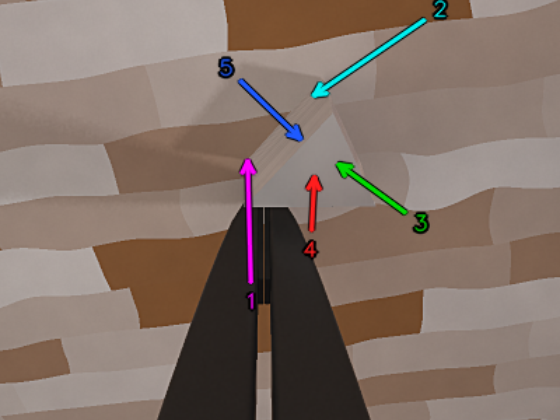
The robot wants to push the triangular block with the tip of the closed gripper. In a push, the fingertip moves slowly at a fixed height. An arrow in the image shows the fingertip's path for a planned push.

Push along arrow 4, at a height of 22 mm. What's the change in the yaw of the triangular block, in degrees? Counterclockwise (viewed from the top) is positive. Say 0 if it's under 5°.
0

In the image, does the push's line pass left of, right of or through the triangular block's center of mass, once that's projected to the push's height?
Through it

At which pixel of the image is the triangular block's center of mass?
(313, 153)

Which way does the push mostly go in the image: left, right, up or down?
up

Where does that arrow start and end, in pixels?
From (311, 229) to (314, 177)
